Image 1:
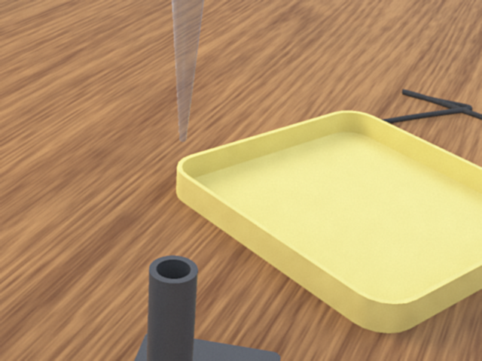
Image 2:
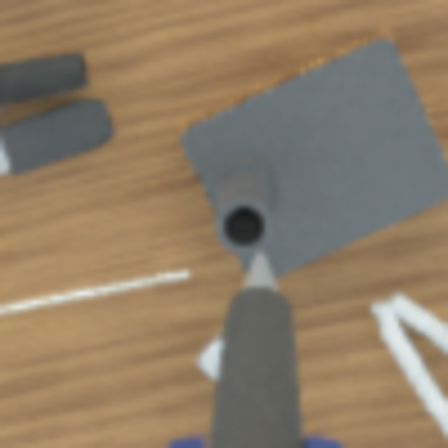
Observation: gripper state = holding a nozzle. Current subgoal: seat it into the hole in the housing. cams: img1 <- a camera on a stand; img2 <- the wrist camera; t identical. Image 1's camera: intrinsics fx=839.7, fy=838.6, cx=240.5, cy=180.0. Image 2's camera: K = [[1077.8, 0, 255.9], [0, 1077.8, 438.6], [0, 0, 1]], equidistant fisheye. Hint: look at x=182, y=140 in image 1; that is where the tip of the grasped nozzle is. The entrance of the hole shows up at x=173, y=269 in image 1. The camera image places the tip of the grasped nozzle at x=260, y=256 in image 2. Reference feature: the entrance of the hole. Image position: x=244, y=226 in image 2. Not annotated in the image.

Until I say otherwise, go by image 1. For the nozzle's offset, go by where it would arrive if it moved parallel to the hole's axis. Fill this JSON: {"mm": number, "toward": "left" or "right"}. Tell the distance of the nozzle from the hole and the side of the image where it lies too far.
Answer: {"mm": 1.1, "toward": "right"}

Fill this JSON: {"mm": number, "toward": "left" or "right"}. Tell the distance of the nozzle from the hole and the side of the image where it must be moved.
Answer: {"mm": 1.1, "toward": "left"}

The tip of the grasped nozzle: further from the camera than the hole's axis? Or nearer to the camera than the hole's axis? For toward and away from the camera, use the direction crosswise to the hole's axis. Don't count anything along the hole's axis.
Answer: further

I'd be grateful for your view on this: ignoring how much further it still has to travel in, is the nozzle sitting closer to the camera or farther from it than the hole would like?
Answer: farther
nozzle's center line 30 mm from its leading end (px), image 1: x=186, y=38
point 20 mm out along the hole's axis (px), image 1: x=175, y=211
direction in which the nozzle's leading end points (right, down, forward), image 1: [-0.07, 0.87, 0.48]
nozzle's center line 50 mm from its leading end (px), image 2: x=258, y=322
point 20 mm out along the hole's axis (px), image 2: x=243, y=243
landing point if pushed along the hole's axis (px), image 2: x=259, y=220
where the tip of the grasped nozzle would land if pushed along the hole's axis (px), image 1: x=177, y=261
